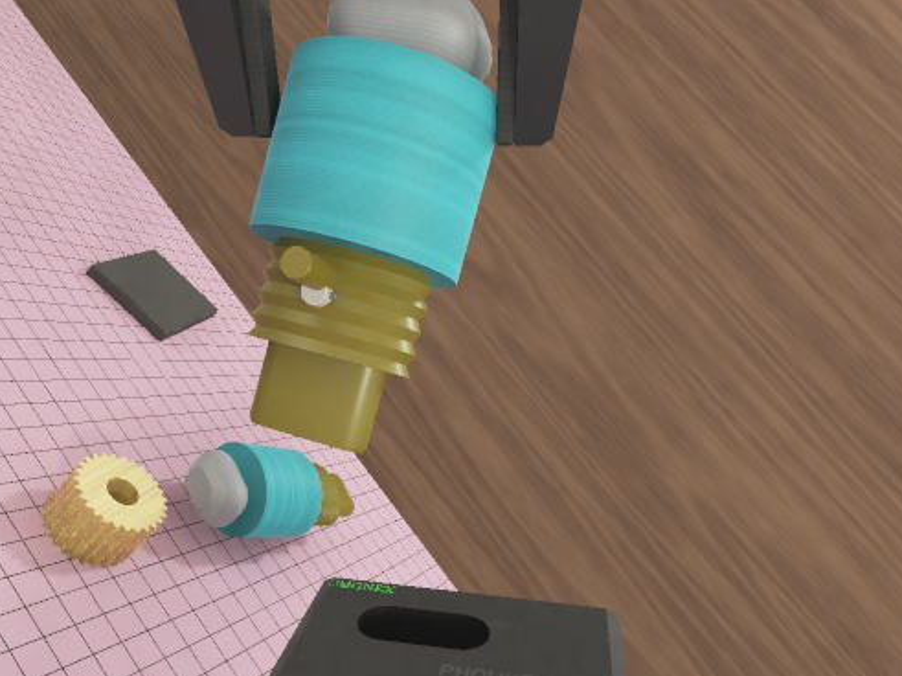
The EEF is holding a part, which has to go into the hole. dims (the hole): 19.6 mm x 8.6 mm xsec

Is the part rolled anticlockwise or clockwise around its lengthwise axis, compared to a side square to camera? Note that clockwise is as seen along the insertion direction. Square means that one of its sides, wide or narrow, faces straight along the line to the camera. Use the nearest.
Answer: clockwise

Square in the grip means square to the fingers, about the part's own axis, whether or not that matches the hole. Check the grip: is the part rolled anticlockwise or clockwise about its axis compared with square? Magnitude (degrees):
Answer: 6 deg clockwise

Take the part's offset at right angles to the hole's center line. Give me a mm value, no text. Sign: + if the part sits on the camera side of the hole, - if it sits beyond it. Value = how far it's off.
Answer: -6.3

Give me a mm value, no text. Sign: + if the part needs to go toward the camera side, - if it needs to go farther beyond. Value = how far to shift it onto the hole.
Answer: 6.3

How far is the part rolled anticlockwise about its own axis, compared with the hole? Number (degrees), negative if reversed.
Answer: -8

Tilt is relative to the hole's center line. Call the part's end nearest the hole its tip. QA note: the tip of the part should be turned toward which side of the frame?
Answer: Right

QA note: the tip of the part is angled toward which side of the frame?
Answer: Left

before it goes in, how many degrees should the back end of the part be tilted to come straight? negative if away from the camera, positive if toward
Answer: +16°

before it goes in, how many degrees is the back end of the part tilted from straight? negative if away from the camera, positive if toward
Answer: -16°
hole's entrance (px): [423, 626]
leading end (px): [306, 436]
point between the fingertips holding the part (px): [385, 138]
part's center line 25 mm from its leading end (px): [352, 262]
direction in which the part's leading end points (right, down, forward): [-0.26, 0.97, 0.03]
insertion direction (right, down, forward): [-0.03, 0.95, 0.33]

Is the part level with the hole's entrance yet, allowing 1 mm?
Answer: no
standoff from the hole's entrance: 27.3 mm
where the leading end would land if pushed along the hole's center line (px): [311, 605]
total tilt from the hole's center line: 21 deg
